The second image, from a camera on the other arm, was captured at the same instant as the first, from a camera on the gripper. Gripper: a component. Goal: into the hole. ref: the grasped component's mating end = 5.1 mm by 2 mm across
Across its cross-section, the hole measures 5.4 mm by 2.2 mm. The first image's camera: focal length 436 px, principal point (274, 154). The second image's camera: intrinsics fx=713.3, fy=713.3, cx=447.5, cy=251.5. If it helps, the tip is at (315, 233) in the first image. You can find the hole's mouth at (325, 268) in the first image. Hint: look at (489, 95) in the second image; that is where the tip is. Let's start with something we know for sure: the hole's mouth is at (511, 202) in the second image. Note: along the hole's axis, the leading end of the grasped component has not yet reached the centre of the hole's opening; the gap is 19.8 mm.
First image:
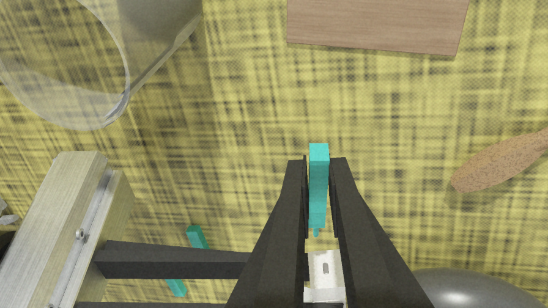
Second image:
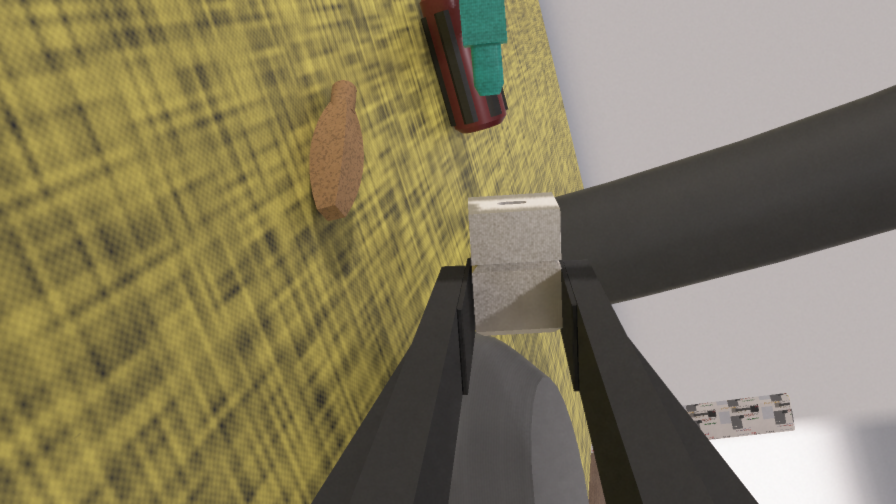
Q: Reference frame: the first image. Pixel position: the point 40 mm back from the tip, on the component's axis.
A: (319, 152)
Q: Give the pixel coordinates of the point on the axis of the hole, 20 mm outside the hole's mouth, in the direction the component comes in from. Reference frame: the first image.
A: (322, 240)
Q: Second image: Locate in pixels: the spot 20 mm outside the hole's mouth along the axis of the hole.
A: (506, 91)
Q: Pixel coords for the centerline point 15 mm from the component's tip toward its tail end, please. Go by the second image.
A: (482, 3)
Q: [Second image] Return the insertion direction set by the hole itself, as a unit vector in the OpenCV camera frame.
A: [0.07, 0.95, 0.30]
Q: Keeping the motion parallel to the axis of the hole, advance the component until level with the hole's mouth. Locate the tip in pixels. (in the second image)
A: (495, 206)
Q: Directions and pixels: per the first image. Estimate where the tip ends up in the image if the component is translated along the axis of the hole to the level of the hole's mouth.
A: (319, 262)
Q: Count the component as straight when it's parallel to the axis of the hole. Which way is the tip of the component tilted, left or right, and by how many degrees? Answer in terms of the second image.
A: Right, 2.0 degrees
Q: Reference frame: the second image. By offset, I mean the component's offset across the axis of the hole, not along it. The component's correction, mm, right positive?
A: 3 mm
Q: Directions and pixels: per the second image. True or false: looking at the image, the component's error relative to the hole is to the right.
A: False
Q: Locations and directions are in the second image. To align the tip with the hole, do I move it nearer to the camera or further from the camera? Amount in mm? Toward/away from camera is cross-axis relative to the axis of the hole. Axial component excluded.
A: further, 2 mm
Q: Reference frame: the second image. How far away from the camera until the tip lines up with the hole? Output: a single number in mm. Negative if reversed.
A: 2
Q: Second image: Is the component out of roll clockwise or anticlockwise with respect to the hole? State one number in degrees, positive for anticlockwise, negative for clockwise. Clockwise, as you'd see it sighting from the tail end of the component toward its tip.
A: -2.1
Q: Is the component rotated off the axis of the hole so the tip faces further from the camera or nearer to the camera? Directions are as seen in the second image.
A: nearer
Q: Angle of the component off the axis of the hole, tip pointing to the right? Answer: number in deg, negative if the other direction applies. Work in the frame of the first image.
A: -5.7
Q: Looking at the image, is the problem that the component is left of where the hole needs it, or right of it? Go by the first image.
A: It's left of it.
